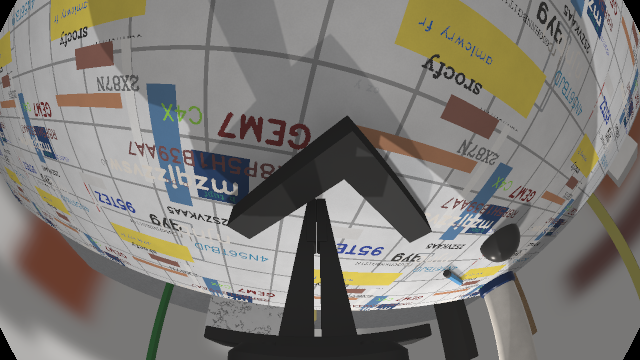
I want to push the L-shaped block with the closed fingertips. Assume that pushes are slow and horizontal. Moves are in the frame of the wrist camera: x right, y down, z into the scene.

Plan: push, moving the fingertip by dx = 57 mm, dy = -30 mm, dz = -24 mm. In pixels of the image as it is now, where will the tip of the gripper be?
(415, 156)

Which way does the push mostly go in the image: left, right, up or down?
right

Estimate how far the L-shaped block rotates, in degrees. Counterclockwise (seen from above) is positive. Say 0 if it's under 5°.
0

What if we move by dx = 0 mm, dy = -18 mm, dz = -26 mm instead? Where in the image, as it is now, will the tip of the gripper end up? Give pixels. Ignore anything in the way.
(315, 176)

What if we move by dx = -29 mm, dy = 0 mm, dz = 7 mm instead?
(274, 204)

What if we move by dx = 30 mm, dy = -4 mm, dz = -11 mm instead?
(365, 200)
